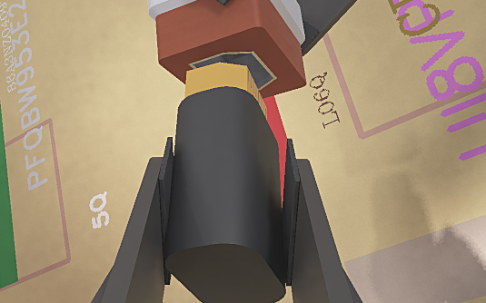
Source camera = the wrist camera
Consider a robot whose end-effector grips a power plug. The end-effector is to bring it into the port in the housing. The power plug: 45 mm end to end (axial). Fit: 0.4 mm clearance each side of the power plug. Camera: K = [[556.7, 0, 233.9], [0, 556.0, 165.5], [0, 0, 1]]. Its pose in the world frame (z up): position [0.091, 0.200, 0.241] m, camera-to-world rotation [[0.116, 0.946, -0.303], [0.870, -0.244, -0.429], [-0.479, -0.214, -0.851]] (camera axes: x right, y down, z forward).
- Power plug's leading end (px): (230, 93)
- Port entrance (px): (237, 74)
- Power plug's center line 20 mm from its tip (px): (229, 165)
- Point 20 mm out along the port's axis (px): (246, 152)
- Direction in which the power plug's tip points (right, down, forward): [0.00, -0.80, 0.59]
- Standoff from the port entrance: 8.0 mm
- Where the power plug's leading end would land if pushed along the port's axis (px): (226, 62)

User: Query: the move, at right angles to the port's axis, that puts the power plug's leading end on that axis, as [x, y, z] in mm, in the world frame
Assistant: [0.2, -0.8, -6.5]

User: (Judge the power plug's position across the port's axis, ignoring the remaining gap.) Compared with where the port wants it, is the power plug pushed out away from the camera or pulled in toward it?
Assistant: Pulled in

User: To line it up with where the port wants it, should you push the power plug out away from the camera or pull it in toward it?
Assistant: Push out

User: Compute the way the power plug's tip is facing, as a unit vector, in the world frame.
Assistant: [-0.94, -0.05, -0.34]

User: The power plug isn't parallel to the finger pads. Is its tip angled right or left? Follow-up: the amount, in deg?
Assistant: 0°

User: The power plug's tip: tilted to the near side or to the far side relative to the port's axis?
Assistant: Far side

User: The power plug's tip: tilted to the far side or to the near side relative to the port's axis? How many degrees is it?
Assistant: 18° to the far side

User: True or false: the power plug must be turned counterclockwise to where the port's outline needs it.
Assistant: True

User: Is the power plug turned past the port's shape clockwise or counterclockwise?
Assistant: clockwise

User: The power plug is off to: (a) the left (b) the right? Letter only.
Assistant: a

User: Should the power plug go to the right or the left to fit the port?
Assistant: It should go to the right.

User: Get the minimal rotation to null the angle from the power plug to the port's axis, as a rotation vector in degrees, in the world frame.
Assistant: [0, 18, -3]

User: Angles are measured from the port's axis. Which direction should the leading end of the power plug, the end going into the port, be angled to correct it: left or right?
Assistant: left

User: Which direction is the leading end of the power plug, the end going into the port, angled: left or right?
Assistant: right
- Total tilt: 19°
